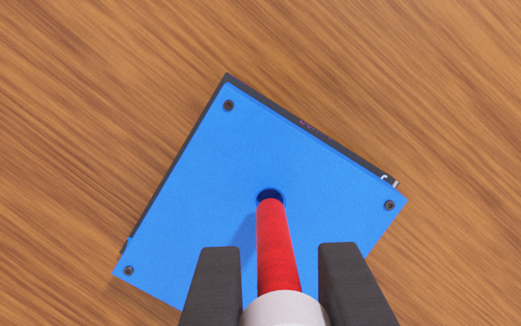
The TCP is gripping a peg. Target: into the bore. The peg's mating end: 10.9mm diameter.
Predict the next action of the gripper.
It's lined up and straight, so slide it straight in.
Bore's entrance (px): (269, 203)
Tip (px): (270, 212)
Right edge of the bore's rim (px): (283, 201)
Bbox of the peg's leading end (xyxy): [256, 198, 284, 225]
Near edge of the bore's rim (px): (268, 189)
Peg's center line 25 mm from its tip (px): (273, 240)
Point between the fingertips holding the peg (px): (279, 287)
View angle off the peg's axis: 20°
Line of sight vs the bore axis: 19°
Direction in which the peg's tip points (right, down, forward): [-0.02, -0.23, 0.97]
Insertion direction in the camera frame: [-0.01, -0.23, 0.97]
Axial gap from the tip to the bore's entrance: 10.7 mm
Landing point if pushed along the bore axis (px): (269, 202)
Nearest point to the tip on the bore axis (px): (270, 212)
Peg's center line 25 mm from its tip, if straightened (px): (273, 240)
